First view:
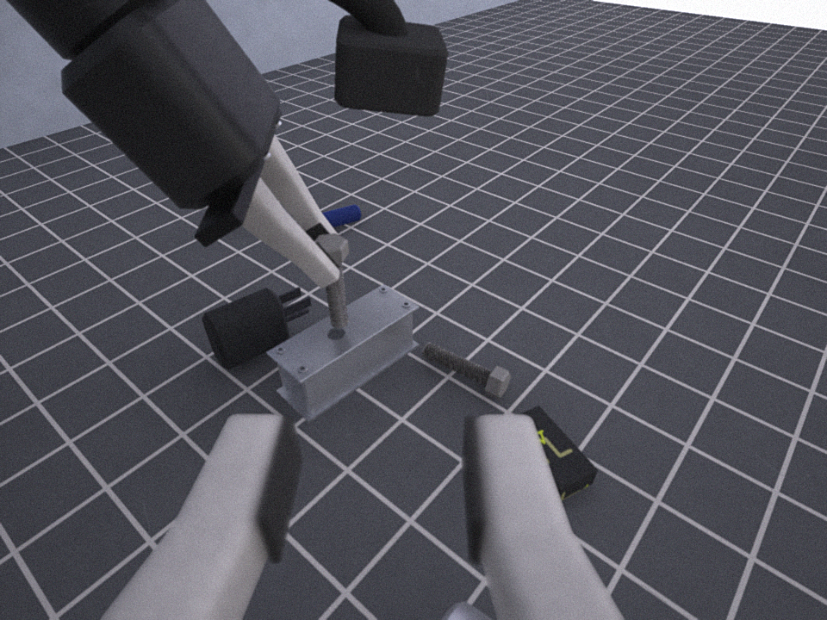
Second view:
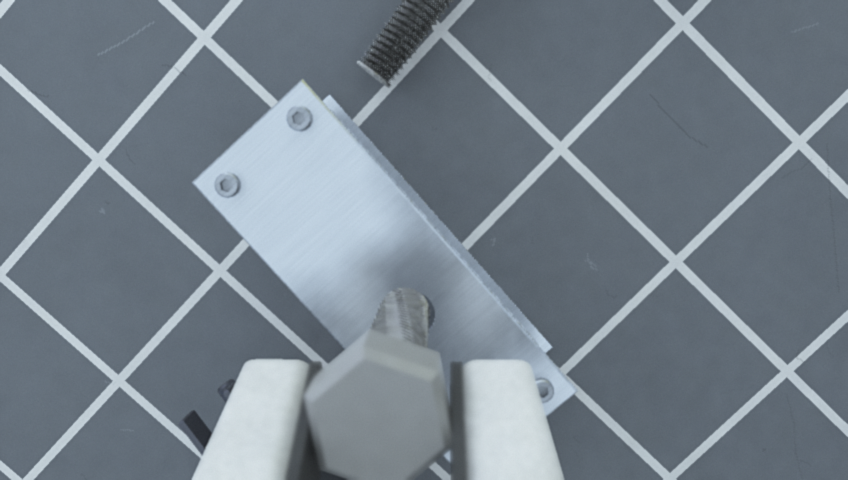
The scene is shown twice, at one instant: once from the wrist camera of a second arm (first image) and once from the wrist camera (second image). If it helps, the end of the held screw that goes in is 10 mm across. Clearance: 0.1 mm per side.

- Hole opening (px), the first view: (336, 333)
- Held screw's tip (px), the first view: (339, 322)
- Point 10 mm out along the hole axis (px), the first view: (334, 320)
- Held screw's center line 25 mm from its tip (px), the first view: (335, 286)
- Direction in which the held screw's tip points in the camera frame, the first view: [0.01, 0.76, 0.65]
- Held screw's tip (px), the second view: (404, 311)
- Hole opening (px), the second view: (410, 315)
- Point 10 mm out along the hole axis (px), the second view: (408, 328)
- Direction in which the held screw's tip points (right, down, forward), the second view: [0.03, -0.13, 0.99]
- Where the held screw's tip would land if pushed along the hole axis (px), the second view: (406, 302)
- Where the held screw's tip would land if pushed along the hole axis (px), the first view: (340, 332)
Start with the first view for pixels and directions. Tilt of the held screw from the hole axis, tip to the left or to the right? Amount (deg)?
0 deg
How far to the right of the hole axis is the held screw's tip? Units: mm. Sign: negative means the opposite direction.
3
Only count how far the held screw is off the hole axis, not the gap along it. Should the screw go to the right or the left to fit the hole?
It should go to the left.
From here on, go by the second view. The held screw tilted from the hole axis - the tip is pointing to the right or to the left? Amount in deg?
0 deg
